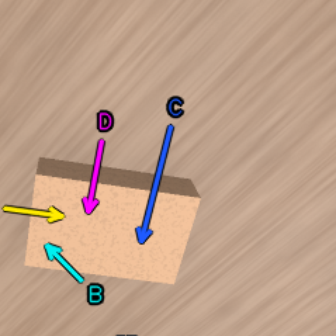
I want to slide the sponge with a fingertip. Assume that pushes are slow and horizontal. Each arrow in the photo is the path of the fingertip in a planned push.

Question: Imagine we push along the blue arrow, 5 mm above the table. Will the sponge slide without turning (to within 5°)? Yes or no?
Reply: No
